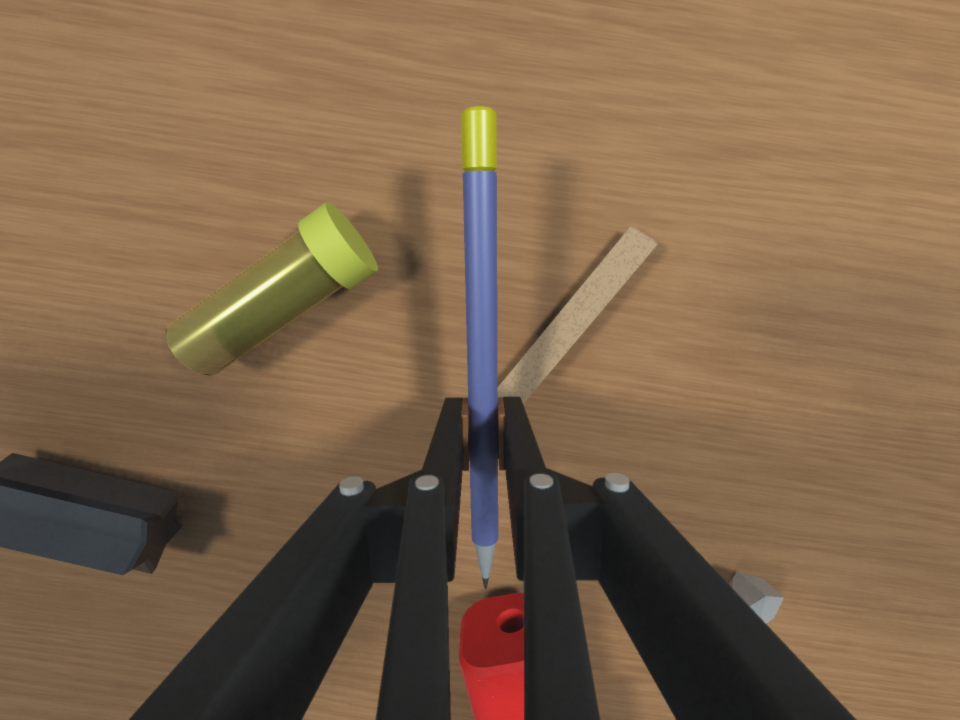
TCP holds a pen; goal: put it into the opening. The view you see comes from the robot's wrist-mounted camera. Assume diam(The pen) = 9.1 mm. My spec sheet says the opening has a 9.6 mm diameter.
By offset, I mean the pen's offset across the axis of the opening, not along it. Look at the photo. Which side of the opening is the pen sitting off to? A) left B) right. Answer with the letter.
A
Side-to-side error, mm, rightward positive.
-6.4 mm
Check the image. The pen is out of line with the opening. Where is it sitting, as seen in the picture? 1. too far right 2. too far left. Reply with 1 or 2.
2
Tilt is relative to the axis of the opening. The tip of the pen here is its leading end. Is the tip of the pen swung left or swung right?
It's swung left.
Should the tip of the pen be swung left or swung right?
It should be swung right.
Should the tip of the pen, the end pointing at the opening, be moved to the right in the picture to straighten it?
Yes
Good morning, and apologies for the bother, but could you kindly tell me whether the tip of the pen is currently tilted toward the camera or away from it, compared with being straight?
Away
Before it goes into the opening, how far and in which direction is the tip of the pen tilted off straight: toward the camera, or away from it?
7° away from the camera
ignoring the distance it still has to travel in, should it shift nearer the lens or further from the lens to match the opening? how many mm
further from the lens, 3.4 mm
